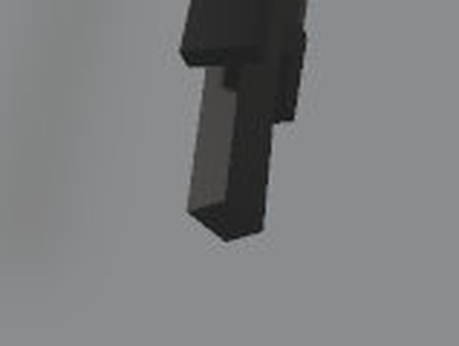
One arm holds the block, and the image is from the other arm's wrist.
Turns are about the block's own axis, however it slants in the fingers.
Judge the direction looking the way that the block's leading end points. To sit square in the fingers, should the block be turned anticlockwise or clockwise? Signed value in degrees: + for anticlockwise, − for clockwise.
16.5

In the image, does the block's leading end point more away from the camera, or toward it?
toward

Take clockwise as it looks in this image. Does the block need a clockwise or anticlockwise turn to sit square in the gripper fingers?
clockwise
